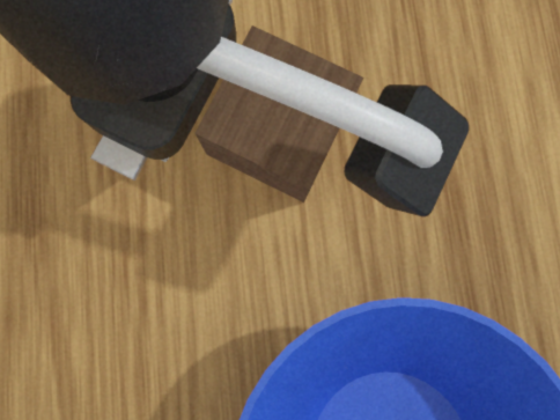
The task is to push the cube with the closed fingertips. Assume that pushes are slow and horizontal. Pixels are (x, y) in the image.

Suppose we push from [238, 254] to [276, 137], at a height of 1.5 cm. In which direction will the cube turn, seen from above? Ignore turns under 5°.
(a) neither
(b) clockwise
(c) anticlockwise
a
